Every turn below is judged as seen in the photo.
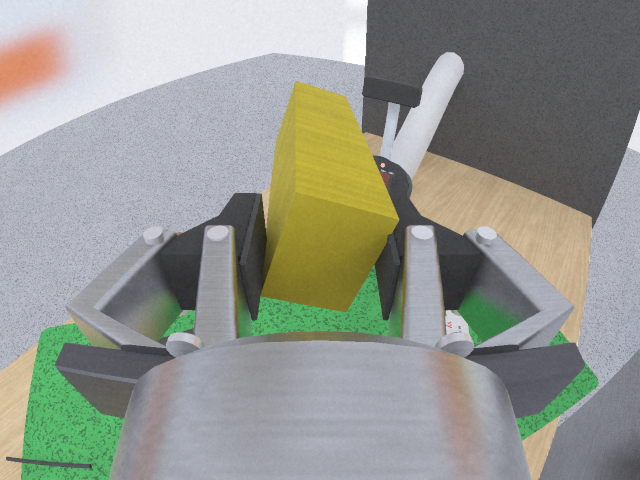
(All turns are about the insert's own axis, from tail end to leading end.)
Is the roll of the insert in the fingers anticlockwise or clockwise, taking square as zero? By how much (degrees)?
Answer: 19 deg clockwise
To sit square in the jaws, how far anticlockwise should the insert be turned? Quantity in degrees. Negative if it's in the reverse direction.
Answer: 19
